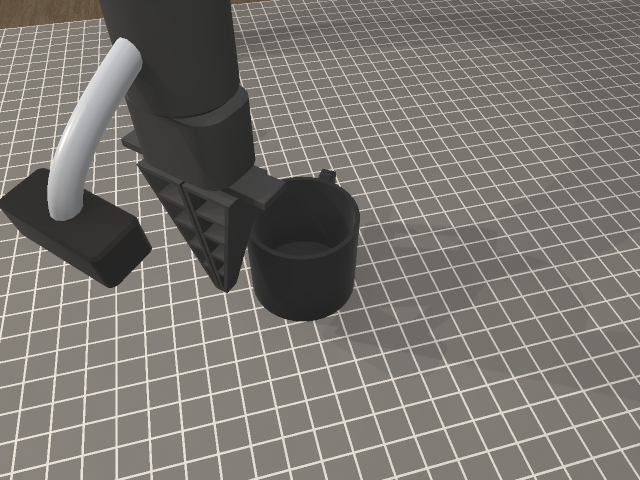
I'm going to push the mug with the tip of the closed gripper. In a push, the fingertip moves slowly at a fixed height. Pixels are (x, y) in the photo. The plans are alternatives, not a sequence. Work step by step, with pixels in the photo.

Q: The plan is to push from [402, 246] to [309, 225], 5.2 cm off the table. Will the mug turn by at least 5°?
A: Center of mass: [305, 249]
Looking along the push, its line passes 0.8 cm right of the center of mass.
Pushing on the right turns it counterclockwise.
Answer: Yes

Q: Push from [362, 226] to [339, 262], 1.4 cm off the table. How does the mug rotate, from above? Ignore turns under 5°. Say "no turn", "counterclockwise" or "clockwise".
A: Center of mass: [305, 249]
Looking along the push, its line passes 2.5 cm left of the center of mass.
Pushing on the left turns it clockwise.
Answer: clockwise

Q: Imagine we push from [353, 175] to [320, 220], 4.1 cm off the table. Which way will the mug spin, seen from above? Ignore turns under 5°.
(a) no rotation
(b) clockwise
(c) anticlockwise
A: Center of mass: [305, 249]
Looking along the push, its line passes 0.1 cm left of the center of mass.
That leaves almost no lever to turn it.
Answer: a
